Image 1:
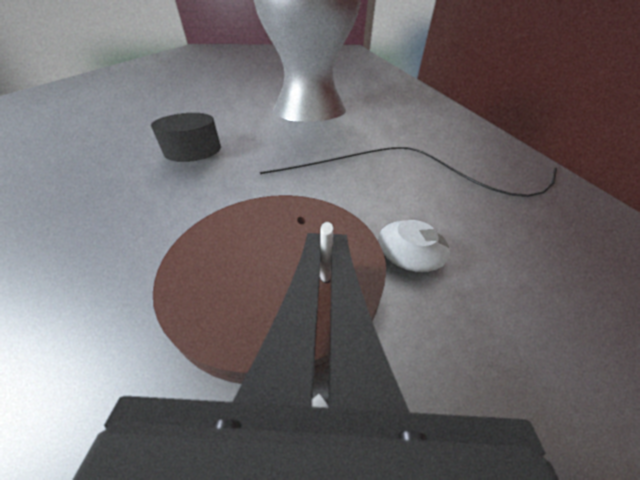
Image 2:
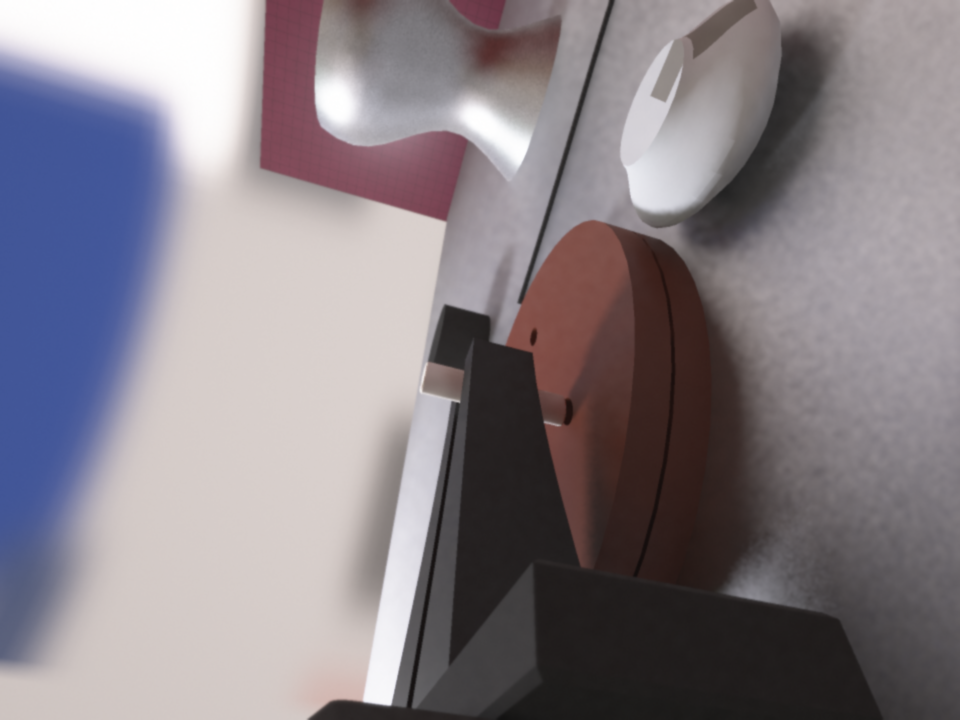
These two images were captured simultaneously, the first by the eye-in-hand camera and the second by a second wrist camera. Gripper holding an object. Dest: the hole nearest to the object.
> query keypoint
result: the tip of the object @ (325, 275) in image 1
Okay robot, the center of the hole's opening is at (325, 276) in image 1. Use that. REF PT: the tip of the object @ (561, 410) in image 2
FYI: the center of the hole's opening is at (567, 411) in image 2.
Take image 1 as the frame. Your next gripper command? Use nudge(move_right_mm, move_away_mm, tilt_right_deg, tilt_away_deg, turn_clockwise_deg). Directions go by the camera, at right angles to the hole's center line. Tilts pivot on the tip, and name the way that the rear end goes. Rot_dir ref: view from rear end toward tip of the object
nudge(0.0, 0.2, 0, -1, -21)
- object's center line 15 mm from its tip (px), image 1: (326, 252)
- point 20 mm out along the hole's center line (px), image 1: (326, 245)
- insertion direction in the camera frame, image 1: [-0.01, 0.73, 0.68]
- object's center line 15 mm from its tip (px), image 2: (488, 392)
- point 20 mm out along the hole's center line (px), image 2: (468, 387)
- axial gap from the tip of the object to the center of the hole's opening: 1.1 mm
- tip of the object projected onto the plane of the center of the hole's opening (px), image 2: (567, 411)
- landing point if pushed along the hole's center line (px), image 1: (325, 277)
